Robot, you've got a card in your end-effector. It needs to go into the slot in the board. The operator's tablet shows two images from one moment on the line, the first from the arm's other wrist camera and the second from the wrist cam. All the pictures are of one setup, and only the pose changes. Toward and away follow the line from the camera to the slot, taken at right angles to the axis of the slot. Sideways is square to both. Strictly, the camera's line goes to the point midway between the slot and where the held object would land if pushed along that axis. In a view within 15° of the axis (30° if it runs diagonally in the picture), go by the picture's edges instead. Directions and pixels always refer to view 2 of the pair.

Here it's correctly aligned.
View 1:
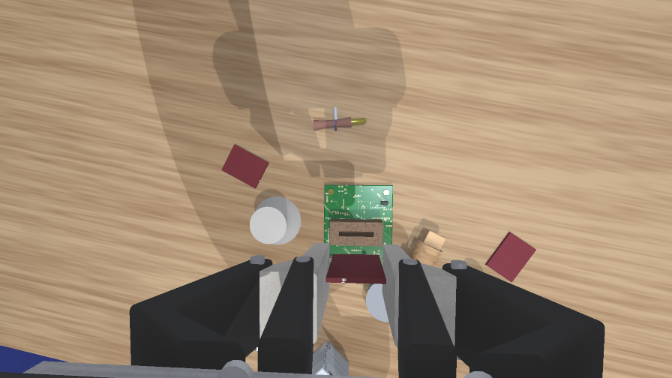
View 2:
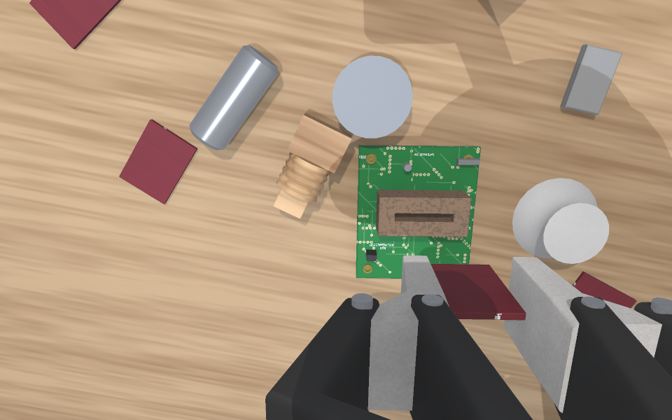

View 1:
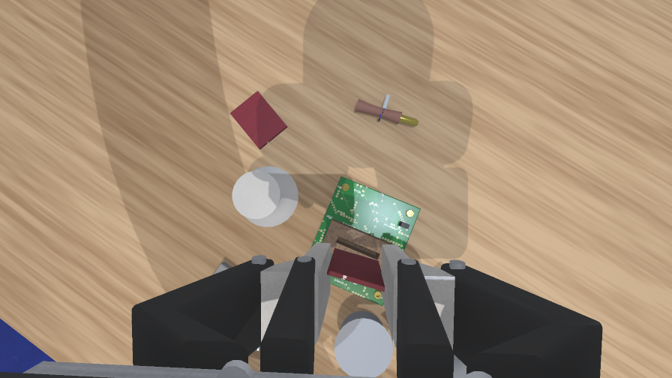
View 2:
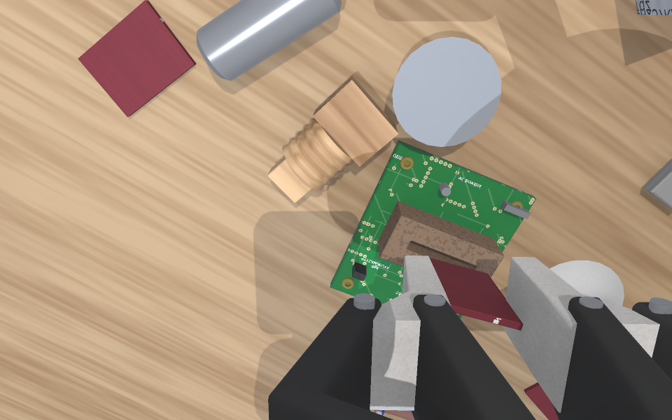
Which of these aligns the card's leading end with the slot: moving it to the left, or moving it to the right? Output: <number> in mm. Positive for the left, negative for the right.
2.1

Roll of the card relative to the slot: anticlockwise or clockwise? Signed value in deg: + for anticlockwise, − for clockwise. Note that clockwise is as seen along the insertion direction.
6.4
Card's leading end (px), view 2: [451, 266]
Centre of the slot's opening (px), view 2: [441, 257]
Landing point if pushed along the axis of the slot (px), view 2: [446, 251]
